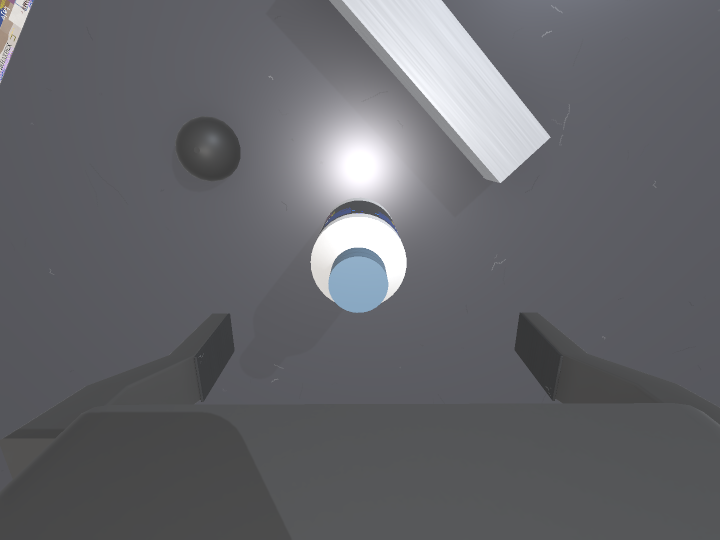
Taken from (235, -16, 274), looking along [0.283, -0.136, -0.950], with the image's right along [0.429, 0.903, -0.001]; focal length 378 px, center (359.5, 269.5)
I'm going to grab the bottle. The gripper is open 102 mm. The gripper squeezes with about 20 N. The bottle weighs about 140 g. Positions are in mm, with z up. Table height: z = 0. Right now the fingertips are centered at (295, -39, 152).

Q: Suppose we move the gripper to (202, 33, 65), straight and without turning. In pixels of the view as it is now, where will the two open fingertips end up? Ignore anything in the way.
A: (317, 33) and (528, 32)

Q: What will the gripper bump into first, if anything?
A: Nothing
